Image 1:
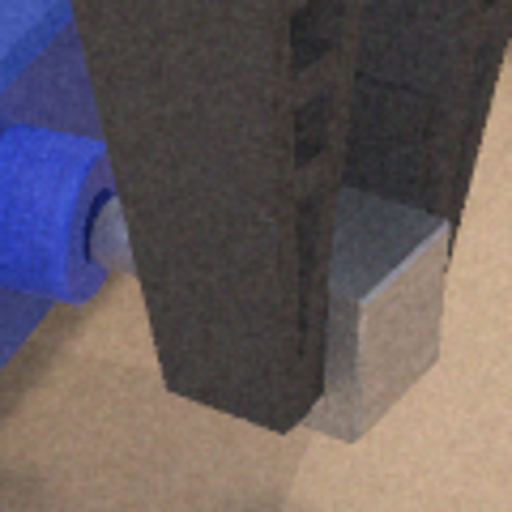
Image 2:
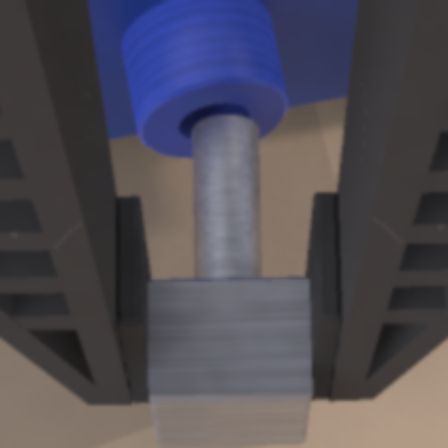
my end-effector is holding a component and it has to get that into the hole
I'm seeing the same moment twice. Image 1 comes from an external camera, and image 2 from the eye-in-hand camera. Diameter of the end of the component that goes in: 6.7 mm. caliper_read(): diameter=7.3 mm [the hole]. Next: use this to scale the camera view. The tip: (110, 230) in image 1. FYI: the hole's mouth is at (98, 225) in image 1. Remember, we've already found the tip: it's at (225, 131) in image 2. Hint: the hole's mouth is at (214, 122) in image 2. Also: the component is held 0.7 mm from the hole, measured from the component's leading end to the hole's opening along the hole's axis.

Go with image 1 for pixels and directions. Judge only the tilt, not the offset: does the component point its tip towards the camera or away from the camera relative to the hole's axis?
Away
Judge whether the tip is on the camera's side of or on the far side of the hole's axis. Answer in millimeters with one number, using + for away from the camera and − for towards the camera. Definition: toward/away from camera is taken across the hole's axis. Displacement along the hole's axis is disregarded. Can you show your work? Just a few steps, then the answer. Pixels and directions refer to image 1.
Image 1: tip at (110, 230), hole at (98, 225)
Image 2: tip at (225, 131), hole at (214, 122)
Let g be the gap along the axis, d the offset away from image 1's camera, and s the offset downward in image 1
s ≈ 0.2 mm
In image 1 it looks 1.2 mm out along the axis: 0.94 g + 0.34 d = 1.2
In image 2 it looks 1.0 mm across the axis (right is positive): 0.77 d - 0.64 s = 1.0
Solving: g = 0.7 mm, d = 1.5 mm
Answer: 1.5
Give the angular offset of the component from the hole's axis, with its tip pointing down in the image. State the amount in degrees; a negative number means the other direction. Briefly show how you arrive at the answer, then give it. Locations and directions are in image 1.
Tip at (110, 230)
30 mm back along its center line: (398, 331)
If it were straight, that would be at (422, 303)
The difference has a component of 32.1 px down in the image
At about 11.44 px/mm, that's 32.1 / 11.44 = 2.8 mm
Its rear end leans asin(2.8 / 30) = 5° that way, so its tip points up in the image
Answer: -5
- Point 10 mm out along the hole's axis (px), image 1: (199, 249)
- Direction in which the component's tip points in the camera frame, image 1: [-0.78, -0.32, 0.54]
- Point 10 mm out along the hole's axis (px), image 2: (232, 214)
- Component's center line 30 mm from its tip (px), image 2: (231, 418)
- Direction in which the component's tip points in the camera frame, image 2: [-0.02, -0.99, 0.17]
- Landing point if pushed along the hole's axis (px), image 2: (224, 125)
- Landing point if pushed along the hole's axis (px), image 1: (102, 228)
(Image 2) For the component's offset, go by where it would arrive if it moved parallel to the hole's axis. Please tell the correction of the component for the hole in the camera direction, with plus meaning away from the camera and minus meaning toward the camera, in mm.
-1.1 mm
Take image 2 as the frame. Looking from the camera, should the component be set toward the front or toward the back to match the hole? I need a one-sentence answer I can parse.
It should be set toward the front.
